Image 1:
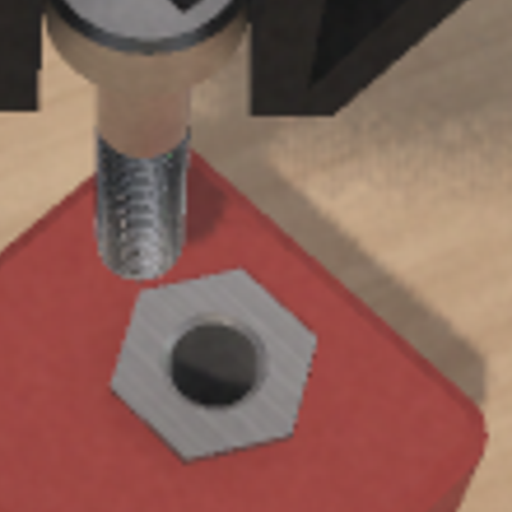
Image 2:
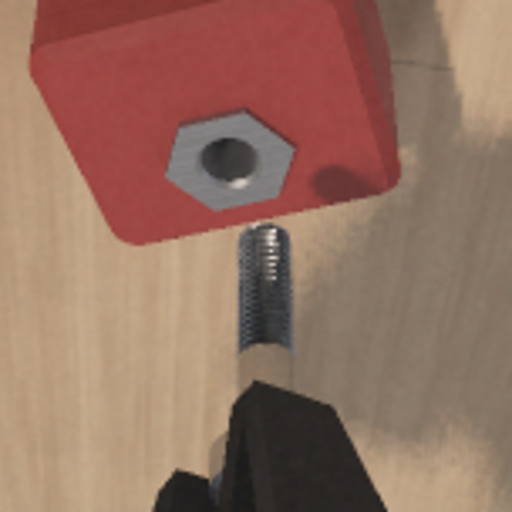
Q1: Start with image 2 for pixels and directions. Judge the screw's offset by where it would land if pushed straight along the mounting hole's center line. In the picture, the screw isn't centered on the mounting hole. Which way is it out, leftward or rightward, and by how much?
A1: Rightward, 4.0 mm
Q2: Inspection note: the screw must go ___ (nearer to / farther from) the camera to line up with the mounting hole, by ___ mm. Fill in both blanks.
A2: Farther from, 4.4 mm
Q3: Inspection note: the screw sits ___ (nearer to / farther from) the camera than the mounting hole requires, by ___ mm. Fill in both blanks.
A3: Nearer to, 4.4 mm
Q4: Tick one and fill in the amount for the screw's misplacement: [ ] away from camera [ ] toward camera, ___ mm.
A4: Toward camera, 4.4 mm
